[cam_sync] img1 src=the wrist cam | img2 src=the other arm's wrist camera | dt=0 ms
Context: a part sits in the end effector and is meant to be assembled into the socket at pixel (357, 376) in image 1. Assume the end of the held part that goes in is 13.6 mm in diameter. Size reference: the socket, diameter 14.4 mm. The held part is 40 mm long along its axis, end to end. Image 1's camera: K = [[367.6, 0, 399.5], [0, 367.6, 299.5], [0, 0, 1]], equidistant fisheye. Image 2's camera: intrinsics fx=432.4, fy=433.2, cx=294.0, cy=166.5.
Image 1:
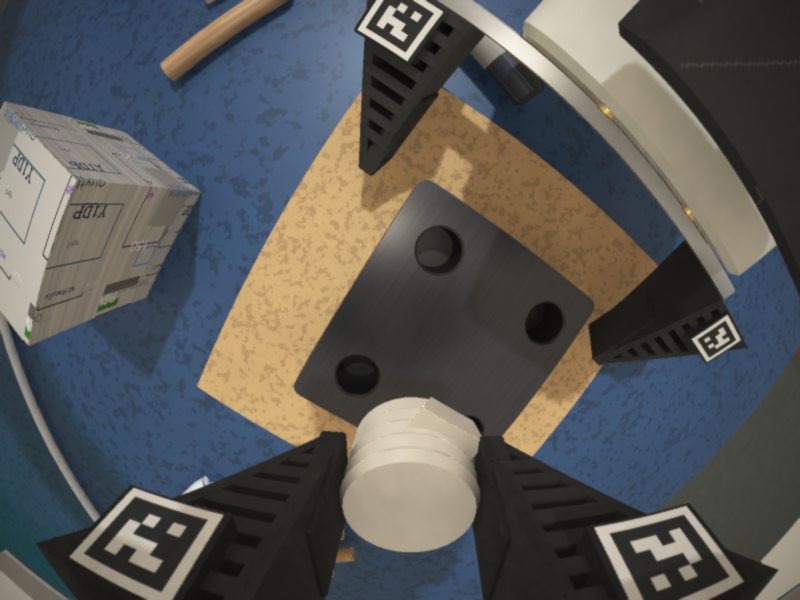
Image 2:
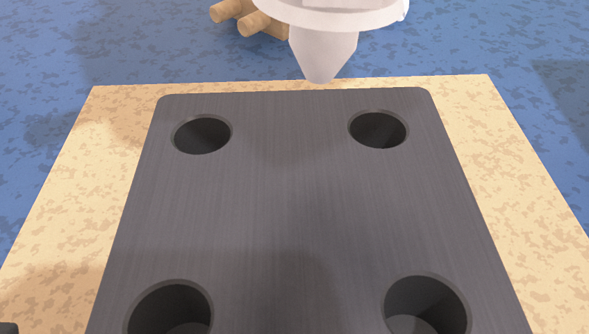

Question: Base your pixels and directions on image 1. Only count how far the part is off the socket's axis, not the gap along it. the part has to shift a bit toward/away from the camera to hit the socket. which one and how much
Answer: toward, 3.1 mm

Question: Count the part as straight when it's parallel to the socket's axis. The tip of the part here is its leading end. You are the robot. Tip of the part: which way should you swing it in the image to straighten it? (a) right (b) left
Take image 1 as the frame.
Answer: b

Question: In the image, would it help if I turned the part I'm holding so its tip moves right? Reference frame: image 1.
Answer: No

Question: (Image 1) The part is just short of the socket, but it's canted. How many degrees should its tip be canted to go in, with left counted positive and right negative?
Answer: +5.3°

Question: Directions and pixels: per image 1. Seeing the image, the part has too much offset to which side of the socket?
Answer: The right

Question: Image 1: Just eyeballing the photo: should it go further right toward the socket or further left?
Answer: It should go further left.
